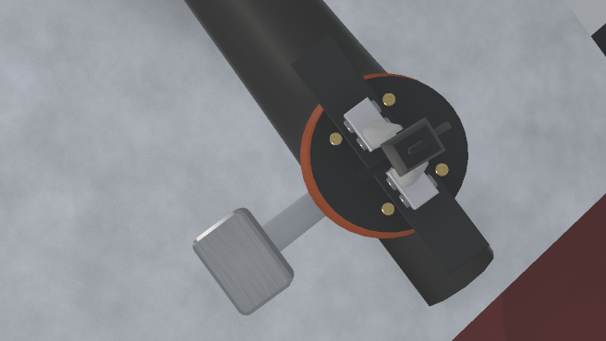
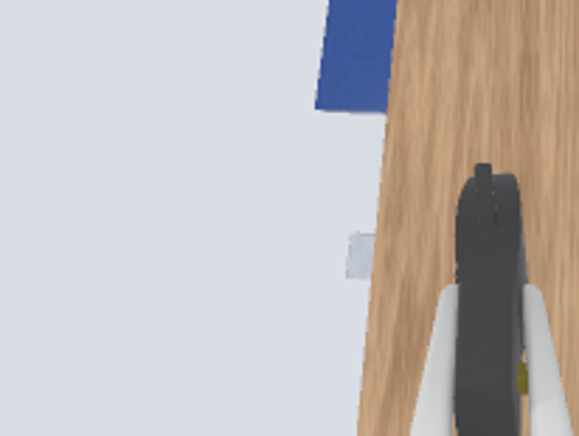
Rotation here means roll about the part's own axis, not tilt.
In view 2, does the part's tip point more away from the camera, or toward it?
Away
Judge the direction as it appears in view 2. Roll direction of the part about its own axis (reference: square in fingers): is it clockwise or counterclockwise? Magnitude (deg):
Counterclockwise, 5°
